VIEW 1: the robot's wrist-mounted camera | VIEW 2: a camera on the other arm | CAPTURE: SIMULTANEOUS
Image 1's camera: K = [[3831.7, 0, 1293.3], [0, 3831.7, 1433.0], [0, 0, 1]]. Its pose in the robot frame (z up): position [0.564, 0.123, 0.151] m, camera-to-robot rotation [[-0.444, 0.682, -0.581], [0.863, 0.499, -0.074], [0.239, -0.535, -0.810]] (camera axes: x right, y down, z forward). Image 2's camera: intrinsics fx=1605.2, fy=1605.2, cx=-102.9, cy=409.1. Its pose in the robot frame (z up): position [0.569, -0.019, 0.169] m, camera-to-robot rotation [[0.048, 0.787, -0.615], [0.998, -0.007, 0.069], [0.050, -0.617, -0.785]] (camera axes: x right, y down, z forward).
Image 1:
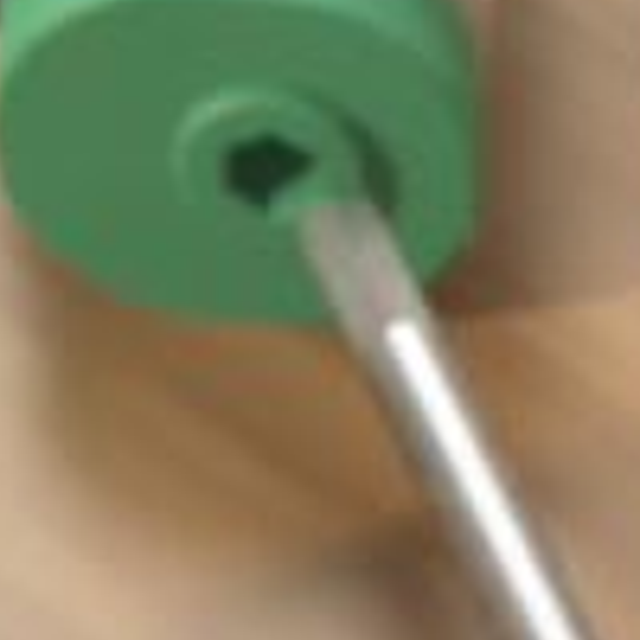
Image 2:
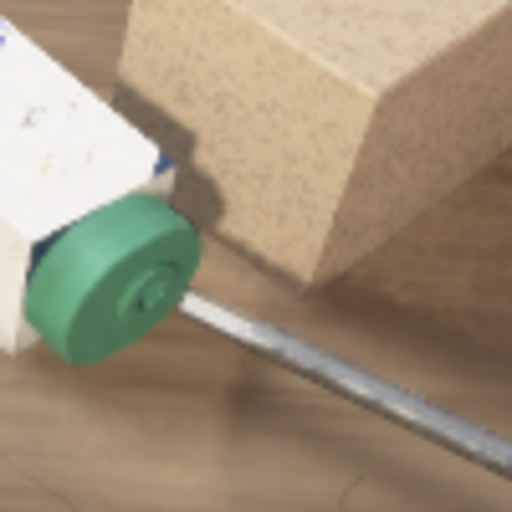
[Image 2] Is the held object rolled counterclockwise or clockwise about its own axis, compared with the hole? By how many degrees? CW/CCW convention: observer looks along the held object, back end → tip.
14° counterclockwise

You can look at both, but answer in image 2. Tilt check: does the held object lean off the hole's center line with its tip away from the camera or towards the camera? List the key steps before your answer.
If it were straight, the held object would be seen about 67° from end-on
It's seen about 80° from end-on
Its back end leans 80 - 67 = 13° away from the camera, so its tip points towards the camera
Final answer: Towards

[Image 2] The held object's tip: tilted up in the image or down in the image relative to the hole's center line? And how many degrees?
15° down

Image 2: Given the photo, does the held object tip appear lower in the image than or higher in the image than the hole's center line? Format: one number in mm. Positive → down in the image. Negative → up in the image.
-2.5

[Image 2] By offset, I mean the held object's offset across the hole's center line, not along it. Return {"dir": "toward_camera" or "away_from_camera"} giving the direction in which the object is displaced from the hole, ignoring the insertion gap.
{"dir": "away_from_camera"}

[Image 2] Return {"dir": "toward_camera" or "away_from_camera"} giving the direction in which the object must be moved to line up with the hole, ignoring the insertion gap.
{"dir": "toward_camera"}

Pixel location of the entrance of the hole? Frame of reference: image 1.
(272, 176)

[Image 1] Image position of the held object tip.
(335, 223)

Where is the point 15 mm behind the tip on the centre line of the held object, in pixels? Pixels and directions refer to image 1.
(438, 428)

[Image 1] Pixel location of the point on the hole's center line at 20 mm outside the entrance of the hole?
(264, 449)

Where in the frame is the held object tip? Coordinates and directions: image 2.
(184, 299)

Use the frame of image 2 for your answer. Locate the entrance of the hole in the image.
(151, 295)

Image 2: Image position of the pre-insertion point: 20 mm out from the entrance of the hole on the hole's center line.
(256, 391)

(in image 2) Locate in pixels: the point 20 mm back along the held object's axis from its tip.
(321, 367)

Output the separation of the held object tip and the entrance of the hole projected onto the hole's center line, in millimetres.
3.0

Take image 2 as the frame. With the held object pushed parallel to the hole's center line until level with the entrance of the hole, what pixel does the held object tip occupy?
(168, 286)

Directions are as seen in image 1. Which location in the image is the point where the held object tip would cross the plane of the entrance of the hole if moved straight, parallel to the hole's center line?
(336, 184)

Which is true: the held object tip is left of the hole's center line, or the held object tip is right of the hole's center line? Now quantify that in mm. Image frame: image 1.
3.2 mm right
